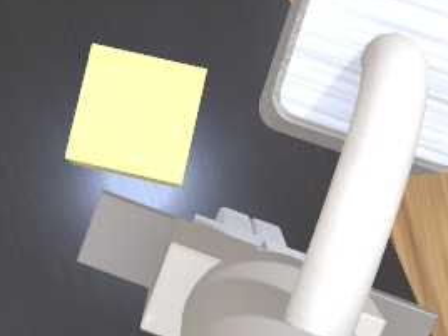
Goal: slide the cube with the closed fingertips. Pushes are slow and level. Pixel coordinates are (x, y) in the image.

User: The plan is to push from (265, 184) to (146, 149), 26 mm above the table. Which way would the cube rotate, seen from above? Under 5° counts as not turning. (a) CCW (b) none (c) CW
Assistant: c
